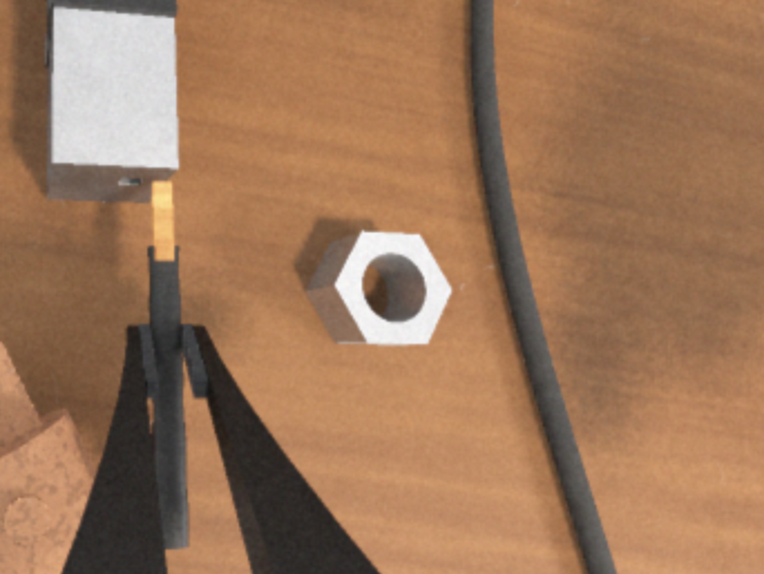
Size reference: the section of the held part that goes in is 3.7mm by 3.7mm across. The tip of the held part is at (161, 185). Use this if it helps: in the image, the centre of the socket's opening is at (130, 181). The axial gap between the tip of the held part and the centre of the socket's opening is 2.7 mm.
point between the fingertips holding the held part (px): (164, 331)
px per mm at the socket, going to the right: 4.7
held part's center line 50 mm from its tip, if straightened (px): (167, 443)
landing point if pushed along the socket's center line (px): (161, 172)
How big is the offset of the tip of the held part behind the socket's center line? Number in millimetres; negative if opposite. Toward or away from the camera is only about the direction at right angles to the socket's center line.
-5.7
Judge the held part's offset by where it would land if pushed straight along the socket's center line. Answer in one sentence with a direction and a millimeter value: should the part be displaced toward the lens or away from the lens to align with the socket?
It should be displaced 5.7 mm away from the lens.
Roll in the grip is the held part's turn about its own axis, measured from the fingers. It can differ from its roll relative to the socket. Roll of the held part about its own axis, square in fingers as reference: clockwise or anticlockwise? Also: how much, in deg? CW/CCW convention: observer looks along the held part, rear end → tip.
Unclear from this view: somewhere between 46° clockwise and 10° anticlockwise. A closer look or another angle would help.
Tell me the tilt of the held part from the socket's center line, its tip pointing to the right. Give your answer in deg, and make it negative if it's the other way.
0
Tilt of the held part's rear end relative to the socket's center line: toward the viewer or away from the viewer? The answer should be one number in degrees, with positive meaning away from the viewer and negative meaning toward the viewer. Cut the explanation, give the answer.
-2
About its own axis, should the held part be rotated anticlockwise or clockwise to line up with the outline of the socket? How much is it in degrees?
Unclear from this view: probably between 18° clockwise and 38° anticlockwise. I'd look again from closer, or from another side.
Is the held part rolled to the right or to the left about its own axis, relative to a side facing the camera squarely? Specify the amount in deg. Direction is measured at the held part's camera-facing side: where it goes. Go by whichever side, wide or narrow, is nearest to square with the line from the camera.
Unclear from this view: somewhere between 16° left and 40° right. I'd look again from closer, or from another side.
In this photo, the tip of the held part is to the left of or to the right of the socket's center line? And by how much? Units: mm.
right, 6.3 mm
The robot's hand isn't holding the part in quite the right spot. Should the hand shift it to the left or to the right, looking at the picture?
It should shift it to the left.
